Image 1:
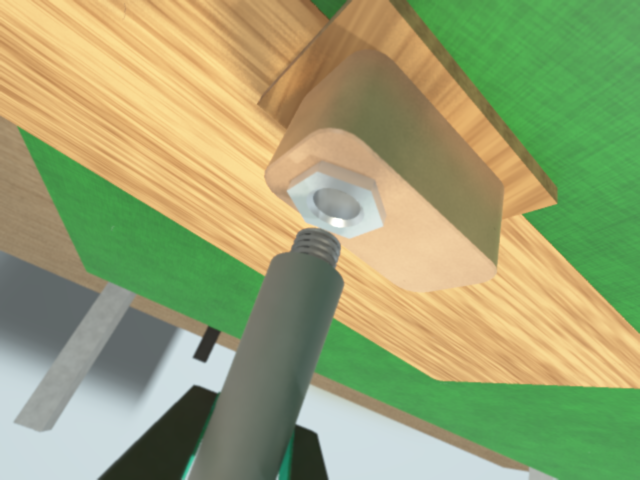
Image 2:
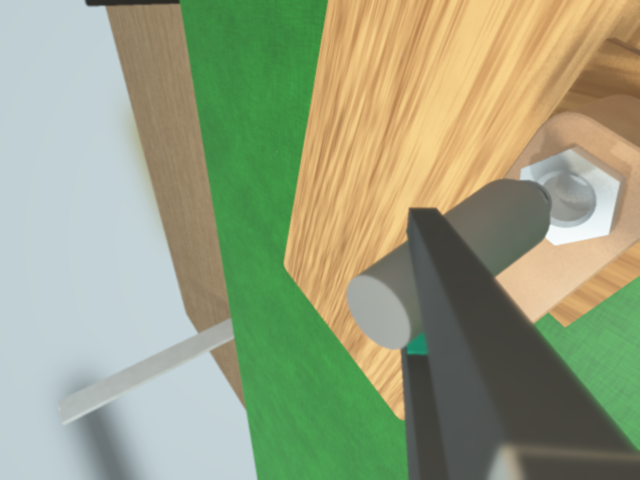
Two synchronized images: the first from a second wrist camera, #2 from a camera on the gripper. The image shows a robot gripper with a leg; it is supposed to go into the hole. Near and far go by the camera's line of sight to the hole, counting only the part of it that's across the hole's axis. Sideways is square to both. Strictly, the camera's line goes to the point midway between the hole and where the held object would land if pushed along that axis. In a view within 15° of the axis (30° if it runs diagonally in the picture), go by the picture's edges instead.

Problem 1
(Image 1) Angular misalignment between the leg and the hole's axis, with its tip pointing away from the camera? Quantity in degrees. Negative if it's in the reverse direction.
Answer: +5
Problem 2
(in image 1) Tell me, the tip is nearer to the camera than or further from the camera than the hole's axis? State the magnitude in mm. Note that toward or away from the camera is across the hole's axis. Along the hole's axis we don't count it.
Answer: Further, 6 mm
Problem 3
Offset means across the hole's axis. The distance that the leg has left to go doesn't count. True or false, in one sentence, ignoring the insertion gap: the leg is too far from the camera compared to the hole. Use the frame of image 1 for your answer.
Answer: True, it is too far from the camera.
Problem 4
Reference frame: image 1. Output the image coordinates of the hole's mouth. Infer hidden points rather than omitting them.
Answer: (334, 208)
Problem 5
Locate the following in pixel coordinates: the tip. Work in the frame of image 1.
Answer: (319, 241)
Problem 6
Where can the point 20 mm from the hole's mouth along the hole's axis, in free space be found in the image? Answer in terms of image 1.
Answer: (315, 258)
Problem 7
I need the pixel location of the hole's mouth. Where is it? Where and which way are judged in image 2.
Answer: (562, 199)
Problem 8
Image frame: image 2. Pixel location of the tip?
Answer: (527, 202)
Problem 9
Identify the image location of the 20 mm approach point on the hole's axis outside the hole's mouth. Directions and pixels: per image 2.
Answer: (531, 218)
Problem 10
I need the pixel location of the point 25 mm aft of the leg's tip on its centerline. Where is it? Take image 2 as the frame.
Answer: (490, 228)
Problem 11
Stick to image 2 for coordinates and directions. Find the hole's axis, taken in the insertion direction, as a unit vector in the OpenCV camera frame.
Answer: [0.80, -0.34, 0.50]
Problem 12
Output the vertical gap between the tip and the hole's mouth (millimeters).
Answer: 10 mm
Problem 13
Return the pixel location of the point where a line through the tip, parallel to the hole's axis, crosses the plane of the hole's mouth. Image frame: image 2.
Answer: (543, 193)
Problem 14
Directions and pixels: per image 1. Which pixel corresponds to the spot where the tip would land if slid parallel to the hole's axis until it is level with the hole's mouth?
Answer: (328, 217)
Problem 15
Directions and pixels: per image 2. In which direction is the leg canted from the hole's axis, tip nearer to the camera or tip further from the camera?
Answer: Further
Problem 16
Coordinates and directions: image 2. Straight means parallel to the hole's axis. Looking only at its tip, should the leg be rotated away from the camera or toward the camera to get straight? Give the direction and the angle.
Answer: Toward the camera, 3°
